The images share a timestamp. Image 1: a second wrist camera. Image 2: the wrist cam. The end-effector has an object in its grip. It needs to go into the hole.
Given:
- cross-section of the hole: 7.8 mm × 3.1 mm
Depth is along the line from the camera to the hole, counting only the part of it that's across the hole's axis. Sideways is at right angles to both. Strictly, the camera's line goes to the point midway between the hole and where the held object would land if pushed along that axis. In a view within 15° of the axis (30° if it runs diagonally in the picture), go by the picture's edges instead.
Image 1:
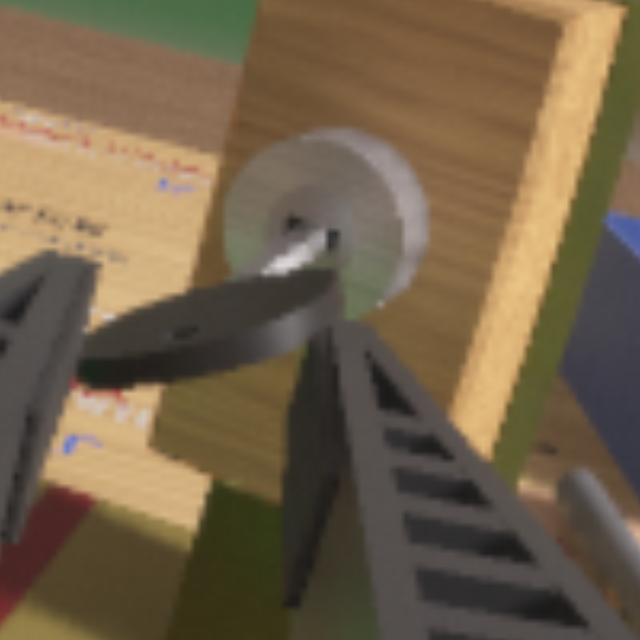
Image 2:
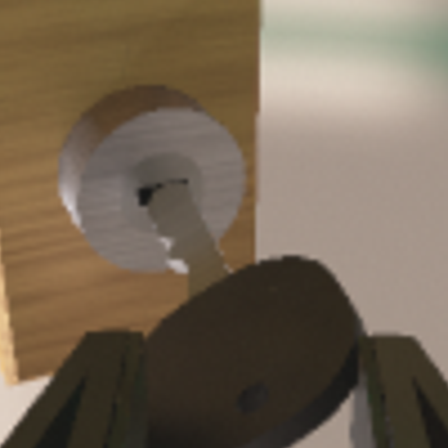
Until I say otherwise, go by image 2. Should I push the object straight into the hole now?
No. Tilt the object's back end 7° to the right and 5° further from the camera, pivoting on its tip. Twist it 30° clockwise, as seen from its back end. Then push it straight in.
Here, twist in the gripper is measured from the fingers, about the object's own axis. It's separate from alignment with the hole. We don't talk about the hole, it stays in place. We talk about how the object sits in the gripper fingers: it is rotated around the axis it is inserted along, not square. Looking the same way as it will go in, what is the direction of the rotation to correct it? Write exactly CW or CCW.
CW
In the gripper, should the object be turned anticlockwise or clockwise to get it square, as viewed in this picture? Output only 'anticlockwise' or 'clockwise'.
clockwise
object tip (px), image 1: [309, 234]
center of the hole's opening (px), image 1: [310, 234]
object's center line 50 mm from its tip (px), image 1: [191, 342]
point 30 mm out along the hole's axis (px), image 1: [213, 277]
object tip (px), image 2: [164, 193]
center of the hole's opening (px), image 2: [163, 193]
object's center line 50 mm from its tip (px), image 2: [253, 393]
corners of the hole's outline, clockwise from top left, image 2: [137, 188], [187, 179], [188, 197], [138, 207]
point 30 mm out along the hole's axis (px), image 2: [243, 291]
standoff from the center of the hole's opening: 0.4 mm
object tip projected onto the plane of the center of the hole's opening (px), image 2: [163, 192]
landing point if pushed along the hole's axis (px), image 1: [310, 233]
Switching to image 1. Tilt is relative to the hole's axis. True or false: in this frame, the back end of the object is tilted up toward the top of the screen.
False
